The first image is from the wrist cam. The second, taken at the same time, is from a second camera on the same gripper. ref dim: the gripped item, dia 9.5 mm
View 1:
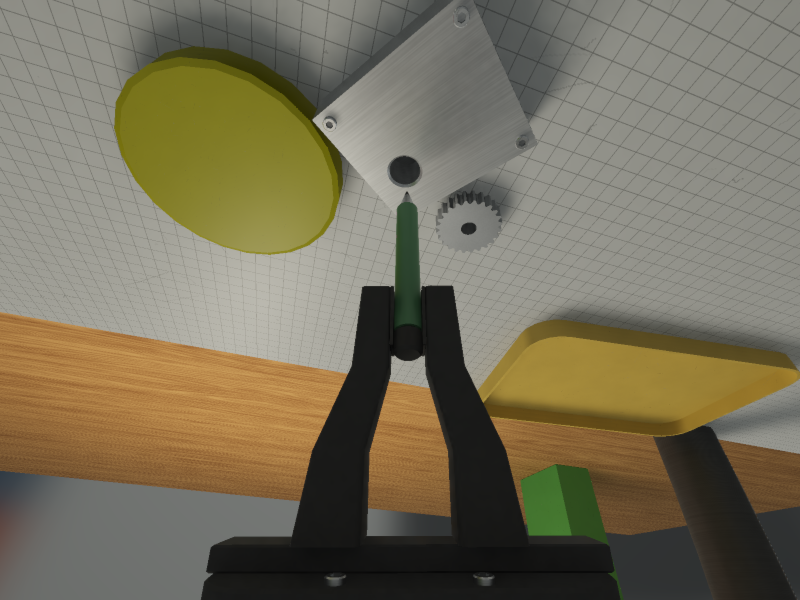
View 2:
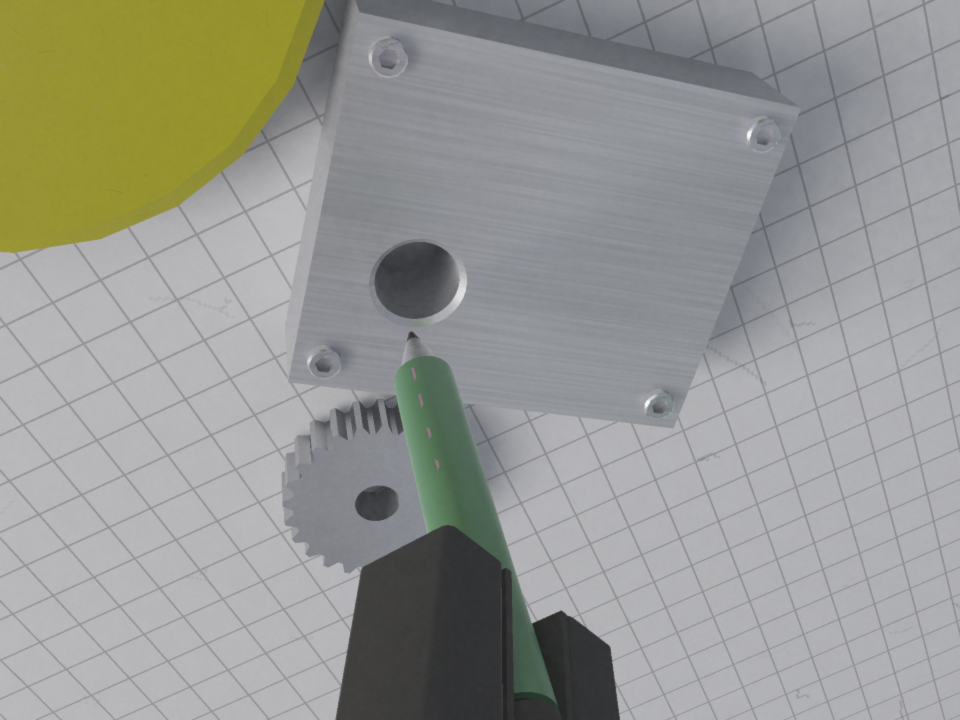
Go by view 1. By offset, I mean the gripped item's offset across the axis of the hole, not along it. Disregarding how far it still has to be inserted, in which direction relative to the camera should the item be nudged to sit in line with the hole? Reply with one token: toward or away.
toward
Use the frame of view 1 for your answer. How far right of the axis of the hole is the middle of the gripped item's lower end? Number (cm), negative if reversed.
0.17
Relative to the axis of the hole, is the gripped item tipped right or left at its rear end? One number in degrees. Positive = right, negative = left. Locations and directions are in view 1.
2
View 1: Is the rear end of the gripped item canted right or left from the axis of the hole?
right
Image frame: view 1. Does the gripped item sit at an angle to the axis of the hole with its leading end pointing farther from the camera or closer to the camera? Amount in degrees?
closer, 1°
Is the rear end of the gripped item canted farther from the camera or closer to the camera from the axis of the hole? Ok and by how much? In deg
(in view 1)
farther, 1°
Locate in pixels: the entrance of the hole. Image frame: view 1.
(404, 171)
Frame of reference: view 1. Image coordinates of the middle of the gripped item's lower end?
(407, 192)
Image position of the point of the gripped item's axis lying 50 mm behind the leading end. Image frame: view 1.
(407, 267)
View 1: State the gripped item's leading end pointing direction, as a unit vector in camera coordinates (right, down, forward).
[0.00, -0.77, 0.64]
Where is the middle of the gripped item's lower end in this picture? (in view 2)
(411, 333)
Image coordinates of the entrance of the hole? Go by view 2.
(418, 283)
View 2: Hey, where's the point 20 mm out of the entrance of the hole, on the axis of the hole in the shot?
(434, 340)
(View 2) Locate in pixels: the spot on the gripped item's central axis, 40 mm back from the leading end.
(452, 485)
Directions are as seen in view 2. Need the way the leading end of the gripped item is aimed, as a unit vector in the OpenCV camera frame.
[-0.19, -0.54, 0.82]
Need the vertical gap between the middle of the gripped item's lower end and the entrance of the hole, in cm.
1.01 cm
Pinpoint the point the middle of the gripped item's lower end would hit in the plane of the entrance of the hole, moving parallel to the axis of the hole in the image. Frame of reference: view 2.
(404, 305)
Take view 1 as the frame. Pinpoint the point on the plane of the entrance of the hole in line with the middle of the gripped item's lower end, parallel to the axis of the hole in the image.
(407, 180)
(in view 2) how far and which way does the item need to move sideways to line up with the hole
3.3 mm right
